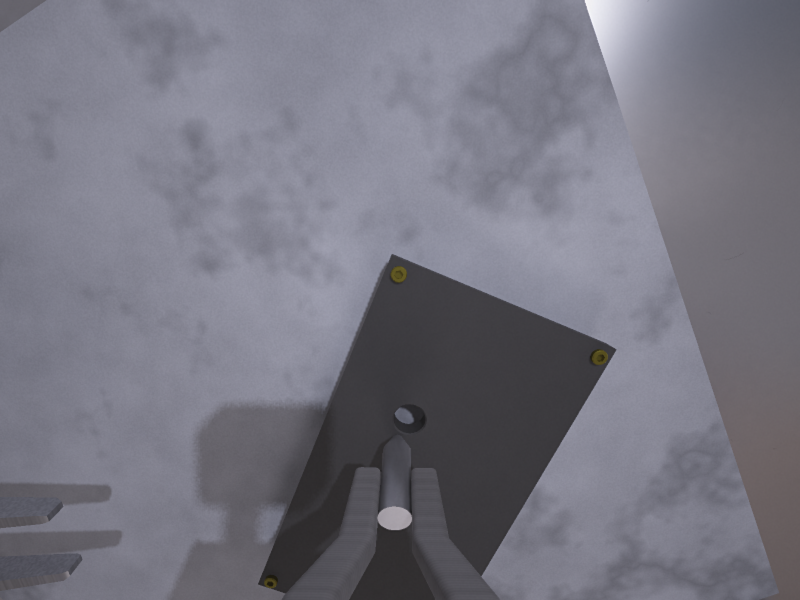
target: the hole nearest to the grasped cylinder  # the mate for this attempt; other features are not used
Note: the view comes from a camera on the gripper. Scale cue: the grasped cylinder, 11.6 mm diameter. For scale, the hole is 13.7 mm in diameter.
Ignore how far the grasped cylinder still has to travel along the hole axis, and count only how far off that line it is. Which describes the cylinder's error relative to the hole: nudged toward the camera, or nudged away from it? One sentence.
It's nudged away from the camera.

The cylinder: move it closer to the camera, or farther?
Closer

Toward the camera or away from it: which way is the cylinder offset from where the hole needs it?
Away

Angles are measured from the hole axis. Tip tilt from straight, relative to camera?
9.4° toward the camera.

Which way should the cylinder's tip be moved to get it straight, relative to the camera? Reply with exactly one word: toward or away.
away

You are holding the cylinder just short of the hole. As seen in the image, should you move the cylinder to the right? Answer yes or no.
Yes

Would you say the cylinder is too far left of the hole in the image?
Yes
